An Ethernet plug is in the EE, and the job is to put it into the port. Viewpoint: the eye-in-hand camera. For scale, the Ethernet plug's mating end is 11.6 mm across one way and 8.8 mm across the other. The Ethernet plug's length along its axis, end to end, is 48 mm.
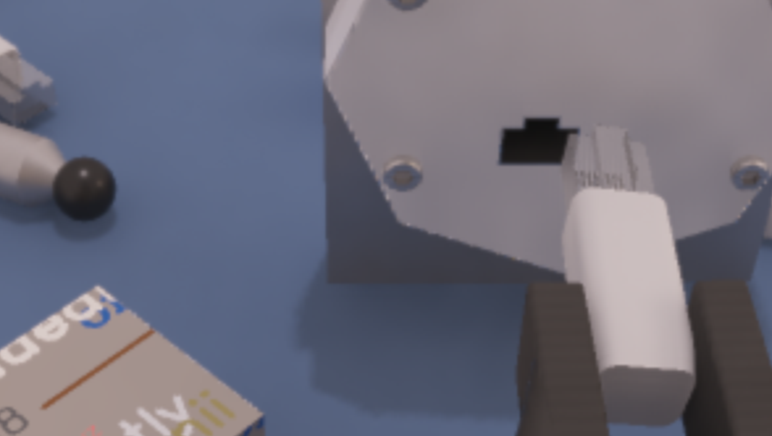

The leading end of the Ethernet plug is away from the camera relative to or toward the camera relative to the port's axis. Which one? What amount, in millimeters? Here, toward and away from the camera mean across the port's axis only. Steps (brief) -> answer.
Leading end at (602, 154), port at (538, 146)
Gap along the axis ≈ 9.3 mm
Pushed straight in, it lands at (593, 117)
Its miss has a component of 17.9 px toward the camera
Scale that way ≈ 4.94 px/mm
Offset = 17.9 / 4.94 = 3.6 mm
So: toward, 3.6 mm

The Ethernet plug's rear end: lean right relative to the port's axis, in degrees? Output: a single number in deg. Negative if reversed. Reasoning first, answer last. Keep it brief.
Leading end at (602, 154)
30 mm back along its center line: (625, 295)
If it were straight, that would be at (633, 295)
The difference has a component of 8.6 px left
At about 7.44 px/mm, that's 8.6 / 7.44 = 1.2 mm
Its rear end leans asin(1.2 / 30) = 2° that way, so its leading end points right
So: -2
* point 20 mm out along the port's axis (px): (553, 231)
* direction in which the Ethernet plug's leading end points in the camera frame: [0.04, -0.64, 0.77]
